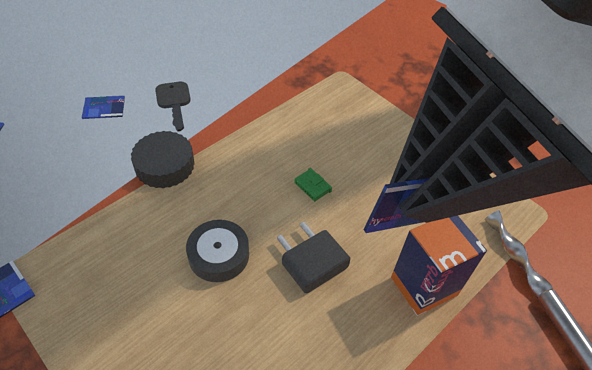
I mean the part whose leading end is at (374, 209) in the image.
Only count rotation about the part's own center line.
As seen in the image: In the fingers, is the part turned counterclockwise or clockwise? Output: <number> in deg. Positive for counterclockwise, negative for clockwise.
+4

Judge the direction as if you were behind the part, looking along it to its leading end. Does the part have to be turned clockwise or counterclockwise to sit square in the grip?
Counterclockwise

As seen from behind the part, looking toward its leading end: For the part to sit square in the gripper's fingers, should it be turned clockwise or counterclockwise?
Counterclockwise

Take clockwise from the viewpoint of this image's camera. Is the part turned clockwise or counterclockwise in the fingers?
Counterclockwise
